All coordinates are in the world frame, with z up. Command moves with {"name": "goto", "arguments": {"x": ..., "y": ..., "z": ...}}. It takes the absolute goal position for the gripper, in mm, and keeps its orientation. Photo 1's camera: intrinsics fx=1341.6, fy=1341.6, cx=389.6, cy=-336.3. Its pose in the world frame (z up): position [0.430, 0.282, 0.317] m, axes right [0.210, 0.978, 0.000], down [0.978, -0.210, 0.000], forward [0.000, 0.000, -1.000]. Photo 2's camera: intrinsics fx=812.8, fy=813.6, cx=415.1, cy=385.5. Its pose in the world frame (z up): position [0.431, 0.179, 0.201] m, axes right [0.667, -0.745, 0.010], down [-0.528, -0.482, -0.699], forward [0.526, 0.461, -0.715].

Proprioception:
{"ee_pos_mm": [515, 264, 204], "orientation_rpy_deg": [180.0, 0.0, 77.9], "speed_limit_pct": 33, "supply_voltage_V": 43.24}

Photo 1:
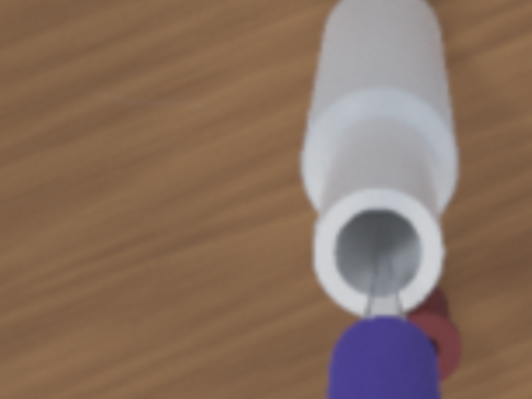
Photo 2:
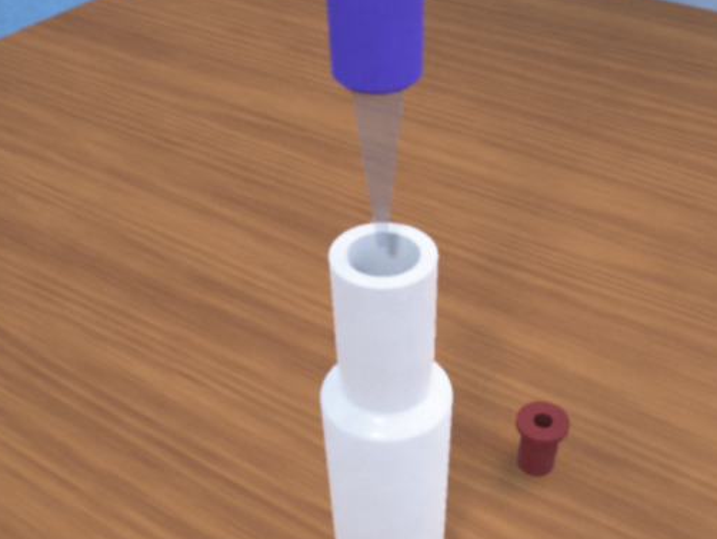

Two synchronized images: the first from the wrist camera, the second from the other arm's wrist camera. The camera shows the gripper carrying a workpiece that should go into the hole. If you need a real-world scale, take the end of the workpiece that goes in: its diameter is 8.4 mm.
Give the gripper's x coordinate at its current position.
515 mm
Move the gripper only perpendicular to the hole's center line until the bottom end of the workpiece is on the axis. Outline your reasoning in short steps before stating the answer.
Now at [515, 264, 204]
Move by [0, -1, 0]
x: 515 + 0 = 515
y: 264 - 1 = 263
z: 204 + 0 = 204
Answer: {"name": "goto", "arguments": {"x": 515, "y": 263, "z": 204}}
